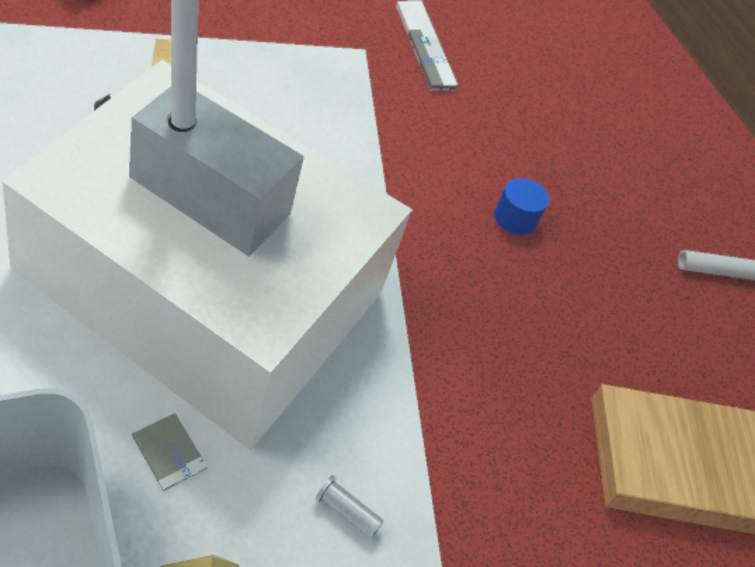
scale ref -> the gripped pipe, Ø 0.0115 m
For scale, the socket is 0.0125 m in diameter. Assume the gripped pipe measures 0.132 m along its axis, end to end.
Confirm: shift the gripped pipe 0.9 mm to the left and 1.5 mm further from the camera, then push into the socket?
No. Swing the gripped pipe's top 4° to the right and 2° nearer to the camera, pivoting on its tip. Then make that move, and push it straight in.
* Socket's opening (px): (181, 120)
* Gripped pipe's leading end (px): (183, 120)
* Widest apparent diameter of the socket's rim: 26 px
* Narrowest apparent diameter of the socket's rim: 19 px
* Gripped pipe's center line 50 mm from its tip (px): (184, 34)
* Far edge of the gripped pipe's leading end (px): (184, 112)
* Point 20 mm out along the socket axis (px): (184, 89)
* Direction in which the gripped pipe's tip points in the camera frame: [-0.02, 0.71, 0.70]
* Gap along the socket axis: 2.1 mm
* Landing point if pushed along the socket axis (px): (183, 123)
